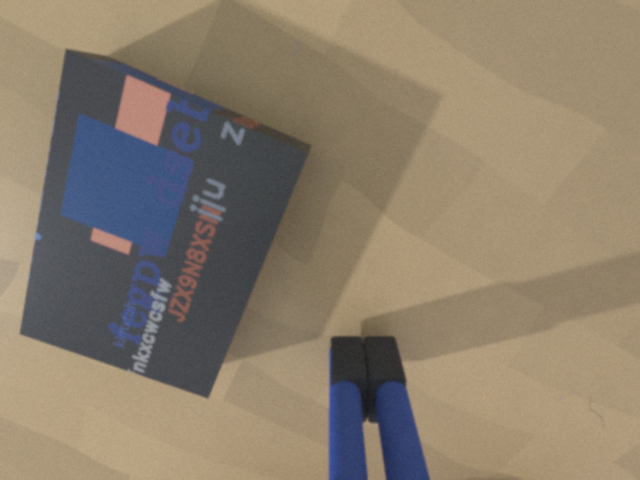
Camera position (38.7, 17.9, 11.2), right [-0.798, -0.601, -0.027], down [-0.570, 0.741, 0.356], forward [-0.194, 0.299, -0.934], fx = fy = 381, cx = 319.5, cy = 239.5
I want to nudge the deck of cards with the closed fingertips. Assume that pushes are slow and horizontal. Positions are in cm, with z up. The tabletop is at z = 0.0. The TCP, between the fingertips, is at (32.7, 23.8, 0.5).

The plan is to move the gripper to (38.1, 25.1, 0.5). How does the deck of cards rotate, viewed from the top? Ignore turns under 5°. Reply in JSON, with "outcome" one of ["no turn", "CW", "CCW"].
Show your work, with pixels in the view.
The push goes from (362, 357) to (206, 298).
In the view, it goes mostly left.
The center of mass is at (161, 242). Projected to the push's height, it's at (166, 237).
The push's line passes below the center of mass.
Pushing left, below the center of mass, turns it clockwise.
Answer: {"outcome": "CW"}
